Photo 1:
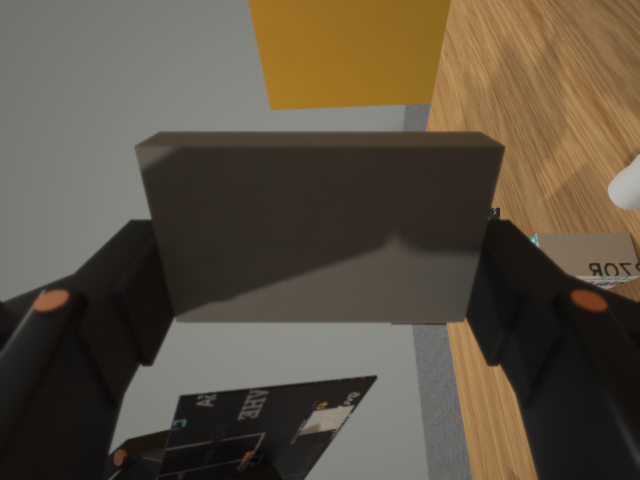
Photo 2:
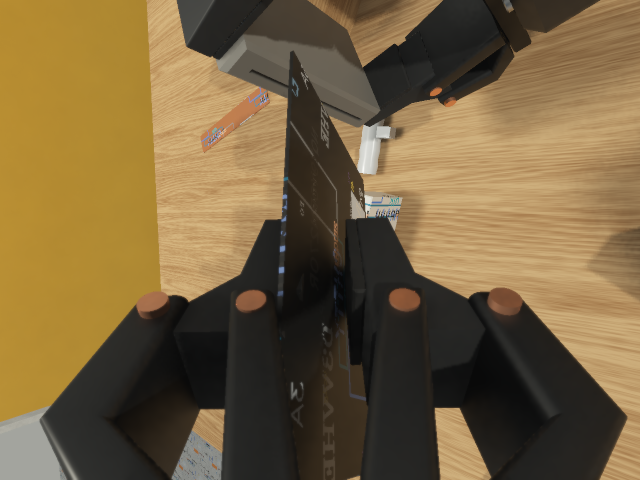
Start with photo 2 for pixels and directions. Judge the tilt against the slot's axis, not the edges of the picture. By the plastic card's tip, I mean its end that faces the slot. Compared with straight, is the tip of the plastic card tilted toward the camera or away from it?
The tip is tilted 16° away from the camera.

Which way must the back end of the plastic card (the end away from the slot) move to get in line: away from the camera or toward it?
Away from the camera

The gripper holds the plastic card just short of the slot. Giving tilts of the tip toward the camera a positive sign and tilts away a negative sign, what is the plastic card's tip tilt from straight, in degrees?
-16°

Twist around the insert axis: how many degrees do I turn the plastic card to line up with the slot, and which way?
21°, counterclockwise

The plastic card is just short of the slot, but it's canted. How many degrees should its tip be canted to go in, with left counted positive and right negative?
+14°

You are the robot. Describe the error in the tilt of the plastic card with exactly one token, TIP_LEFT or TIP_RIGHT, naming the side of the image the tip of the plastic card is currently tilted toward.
TIP_RIGHT

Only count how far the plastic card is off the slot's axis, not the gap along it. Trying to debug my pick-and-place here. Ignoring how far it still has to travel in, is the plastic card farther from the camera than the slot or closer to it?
Closer

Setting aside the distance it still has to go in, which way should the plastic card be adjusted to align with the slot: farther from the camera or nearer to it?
Farther

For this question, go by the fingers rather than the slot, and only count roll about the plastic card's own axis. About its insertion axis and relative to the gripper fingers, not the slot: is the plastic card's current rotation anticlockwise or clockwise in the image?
anticlockwise

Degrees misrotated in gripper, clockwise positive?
-22°

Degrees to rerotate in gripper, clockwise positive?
+22°
